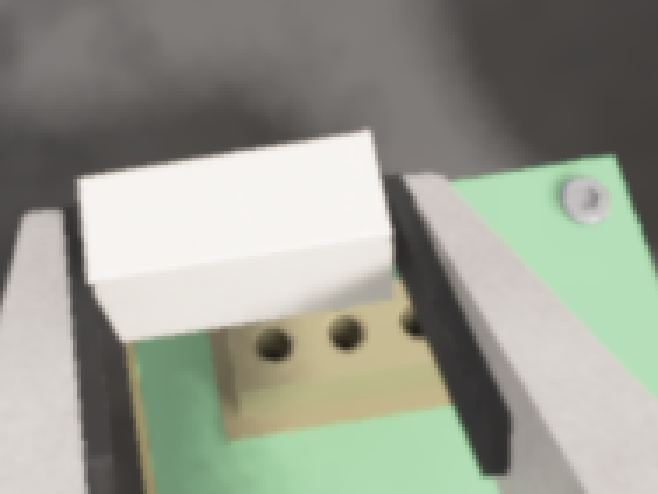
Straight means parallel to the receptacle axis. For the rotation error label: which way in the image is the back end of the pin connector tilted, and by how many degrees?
Left, 5°
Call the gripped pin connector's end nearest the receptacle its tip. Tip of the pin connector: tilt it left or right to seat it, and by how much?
Left by 5°
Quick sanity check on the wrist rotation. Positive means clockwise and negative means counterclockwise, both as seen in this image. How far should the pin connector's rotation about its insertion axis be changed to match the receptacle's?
-2°
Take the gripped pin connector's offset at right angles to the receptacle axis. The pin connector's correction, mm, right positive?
8.9 mm
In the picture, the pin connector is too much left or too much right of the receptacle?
Too much left
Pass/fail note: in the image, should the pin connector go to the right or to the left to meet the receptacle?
To the right
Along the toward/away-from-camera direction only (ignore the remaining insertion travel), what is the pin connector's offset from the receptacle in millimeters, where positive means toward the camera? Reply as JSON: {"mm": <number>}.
{"mm": 4.1}
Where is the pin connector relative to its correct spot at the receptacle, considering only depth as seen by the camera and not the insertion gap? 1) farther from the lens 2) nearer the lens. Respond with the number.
2
